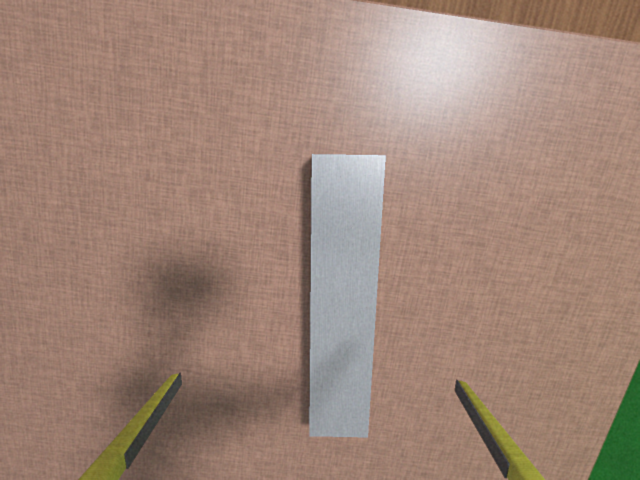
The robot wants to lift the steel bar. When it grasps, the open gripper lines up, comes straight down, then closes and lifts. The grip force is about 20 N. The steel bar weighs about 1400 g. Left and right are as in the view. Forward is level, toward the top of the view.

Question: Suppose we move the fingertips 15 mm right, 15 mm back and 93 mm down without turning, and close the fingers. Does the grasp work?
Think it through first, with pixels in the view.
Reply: Open fingertips: (266, 306) and (419, 309)
Their height above the table: 15 mm
Way in: clear.
The fingers overlap it by 6 mm from their tips.
Width at the pads: 42 mm
Once gripped, the pads press on it head-on.
Weight: about 1400 g
Center of mass: (342, 304), 0 mm horizontally from the middle of where it's gripped
The pads can hold that.
Answer: Yes

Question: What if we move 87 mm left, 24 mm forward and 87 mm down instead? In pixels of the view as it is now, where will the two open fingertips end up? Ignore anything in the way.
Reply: (101, 254) and (265, 257)

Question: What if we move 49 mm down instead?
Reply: (221, 317) and (417, 321)

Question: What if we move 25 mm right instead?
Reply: (246, 378) and (520, 385)

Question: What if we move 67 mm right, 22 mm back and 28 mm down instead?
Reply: (350, 379) and (566, 384)

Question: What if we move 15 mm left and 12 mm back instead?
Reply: (147, 403) and (413, 410)

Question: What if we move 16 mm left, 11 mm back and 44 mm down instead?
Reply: (190, 340) and (387, 345)

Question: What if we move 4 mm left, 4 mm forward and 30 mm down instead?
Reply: (199, 329) and (421, 335)

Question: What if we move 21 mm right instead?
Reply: (237, 378) and (511, 385)
